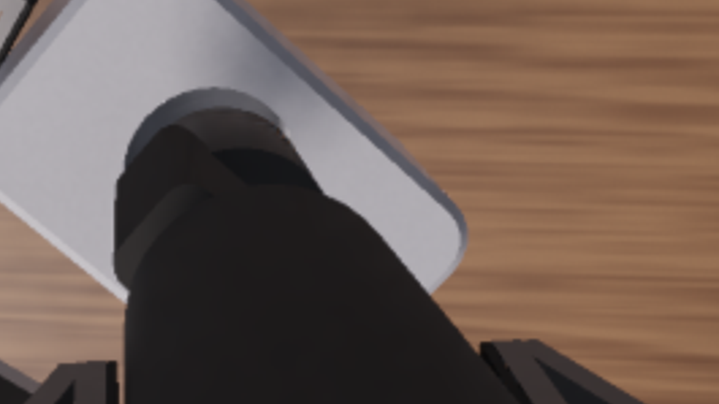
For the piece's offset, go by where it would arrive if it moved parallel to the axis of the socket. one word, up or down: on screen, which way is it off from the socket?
up
